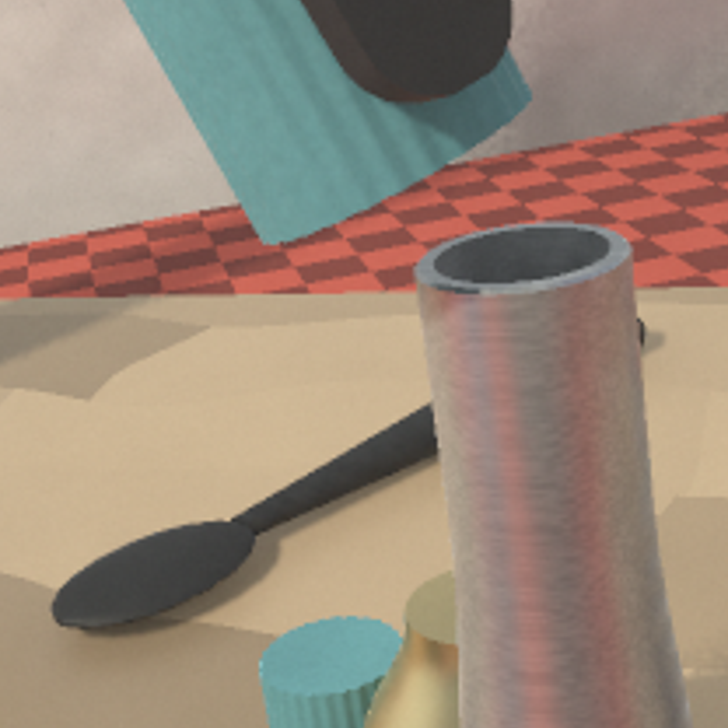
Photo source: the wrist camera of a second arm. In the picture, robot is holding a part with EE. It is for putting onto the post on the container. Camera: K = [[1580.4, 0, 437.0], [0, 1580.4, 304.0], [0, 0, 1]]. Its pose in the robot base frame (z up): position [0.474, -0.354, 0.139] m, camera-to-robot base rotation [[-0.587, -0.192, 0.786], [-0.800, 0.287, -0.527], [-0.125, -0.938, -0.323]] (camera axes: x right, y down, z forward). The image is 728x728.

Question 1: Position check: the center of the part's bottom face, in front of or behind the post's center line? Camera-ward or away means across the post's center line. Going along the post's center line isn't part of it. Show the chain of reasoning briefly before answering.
Bottom at [396, 167], post at [521, 253]
Gap along the axis ≈ 8.0 mm
Pushed straight on, it lands at [411, 277]
Its miss has a component of 9.4 px toward the viewer
Scale that way ≈ 4.27 px/mm
Offset = 9.4 / 4.27 = 2.2 mm
Final answer: In front
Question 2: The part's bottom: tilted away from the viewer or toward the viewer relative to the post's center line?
Toward
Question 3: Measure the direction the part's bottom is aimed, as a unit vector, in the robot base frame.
[-0.26, -0.25, -0.93]
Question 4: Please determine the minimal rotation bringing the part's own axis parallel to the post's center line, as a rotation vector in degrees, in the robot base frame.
[15, -16, 0]
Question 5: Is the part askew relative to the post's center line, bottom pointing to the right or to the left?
Right
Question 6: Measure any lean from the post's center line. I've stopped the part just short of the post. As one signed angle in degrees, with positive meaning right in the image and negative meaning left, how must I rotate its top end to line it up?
21°
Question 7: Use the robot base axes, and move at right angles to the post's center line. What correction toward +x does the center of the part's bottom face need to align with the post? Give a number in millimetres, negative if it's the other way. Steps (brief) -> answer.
Move to the right ≈ 7.9 mm, along [-0.58, -0.82, 0.00]
Move away from the viewer ≈ 2.2 mm, along [0.82, -0.58, 0.00]
x: 7.9 × -0.58 + 2.2 × 0.82 = -2.8 mm
Final answer: -2.8
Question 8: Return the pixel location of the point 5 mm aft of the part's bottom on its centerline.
[361, 102]
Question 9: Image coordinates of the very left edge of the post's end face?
[413, 267]
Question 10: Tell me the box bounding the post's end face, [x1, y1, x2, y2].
[413, 221, 630, 290]
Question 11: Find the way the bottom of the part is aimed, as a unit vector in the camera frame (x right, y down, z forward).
[0.47, 0.85, 0.22]
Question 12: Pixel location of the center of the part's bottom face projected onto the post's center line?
[509, 145]
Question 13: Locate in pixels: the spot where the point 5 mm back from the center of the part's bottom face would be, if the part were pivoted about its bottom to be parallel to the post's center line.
[386, 95]
